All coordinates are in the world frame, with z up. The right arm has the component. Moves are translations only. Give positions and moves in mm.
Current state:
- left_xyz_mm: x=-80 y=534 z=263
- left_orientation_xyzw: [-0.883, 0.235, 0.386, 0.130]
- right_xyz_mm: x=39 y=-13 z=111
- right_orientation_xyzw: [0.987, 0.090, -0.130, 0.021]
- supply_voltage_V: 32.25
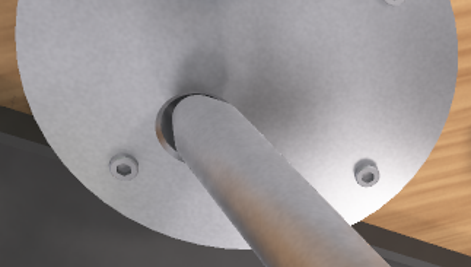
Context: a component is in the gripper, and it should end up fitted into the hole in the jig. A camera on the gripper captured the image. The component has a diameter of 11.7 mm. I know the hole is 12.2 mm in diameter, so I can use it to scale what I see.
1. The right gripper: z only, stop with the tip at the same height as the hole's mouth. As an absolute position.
x=39 y=-13 z=108
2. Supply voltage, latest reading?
32.25 V
